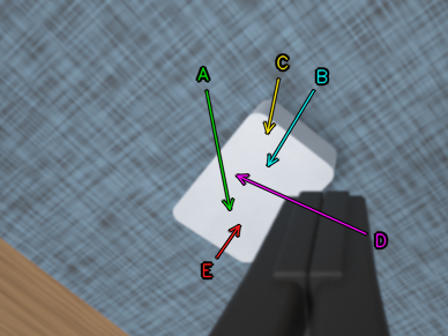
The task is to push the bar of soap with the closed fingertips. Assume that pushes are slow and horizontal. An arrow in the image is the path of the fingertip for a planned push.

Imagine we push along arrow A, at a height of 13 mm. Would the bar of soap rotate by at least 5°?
Yes
